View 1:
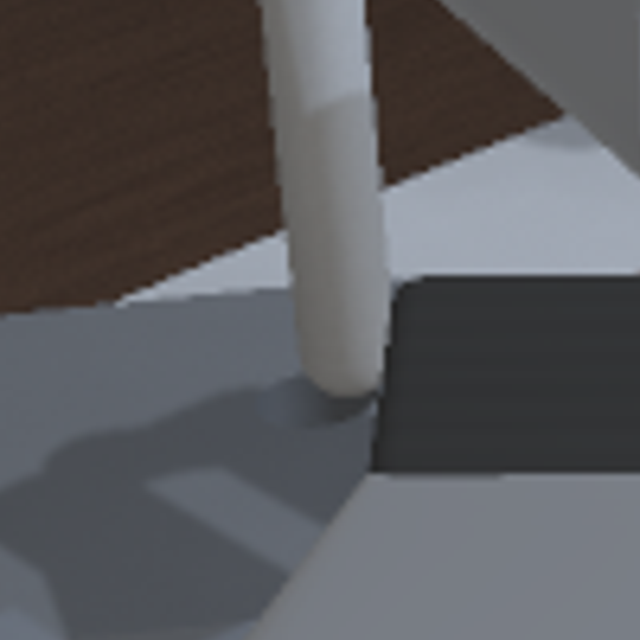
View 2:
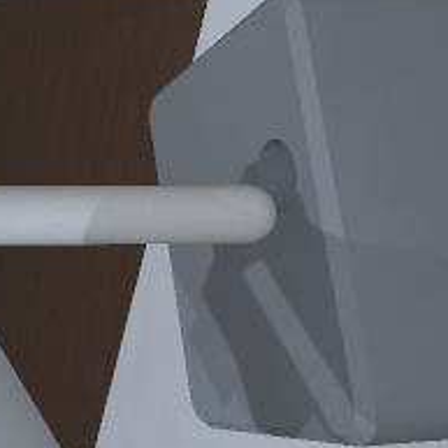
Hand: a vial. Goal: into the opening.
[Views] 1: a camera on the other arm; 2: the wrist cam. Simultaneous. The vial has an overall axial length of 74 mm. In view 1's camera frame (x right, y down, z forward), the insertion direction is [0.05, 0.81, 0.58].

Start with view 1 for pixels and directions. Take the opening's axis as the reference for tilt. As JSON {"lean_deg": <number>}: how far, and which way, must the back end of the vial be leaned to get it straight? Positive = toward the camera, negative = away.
{"lean_deg": 4}
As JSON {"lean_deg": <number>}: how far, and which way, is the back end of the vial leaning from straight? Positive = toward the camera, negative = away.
{"lean_deg": -4}
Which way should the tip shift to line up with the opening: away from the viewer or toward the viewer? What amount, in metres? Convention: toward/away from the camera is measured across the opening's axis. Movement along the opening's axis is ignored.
away, 0.0062 m
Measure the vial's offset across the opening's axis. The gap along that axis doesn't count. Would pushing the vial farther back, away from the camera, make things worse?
No
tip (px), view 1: x=352, y=392
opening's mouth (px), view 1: x=316, y=398
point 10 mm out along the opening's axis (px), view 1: x=303, y=295
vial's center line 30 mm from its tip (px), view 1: x=317, y=51
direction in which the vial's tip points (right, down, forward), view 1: [0.05, 0.85, 0.52]
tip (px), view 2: x=272, y=213
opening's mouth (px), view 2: x=276, y=176
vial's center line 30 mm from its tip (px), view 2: x=57, y=215
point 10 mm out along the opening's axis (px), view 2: x=207, y=181
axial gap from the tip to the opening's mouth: 0.0033 m
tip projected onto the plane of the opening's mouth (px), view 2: x=296, y=211
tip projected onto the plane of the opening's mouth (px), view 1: x=355, y=426
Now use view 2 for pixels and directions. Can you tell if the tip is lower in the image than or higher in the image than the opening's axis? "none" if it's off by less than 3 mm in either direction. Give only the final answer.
lower
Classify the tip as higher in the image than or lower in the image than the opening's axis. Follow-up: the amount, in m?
lower, 0.0053 m
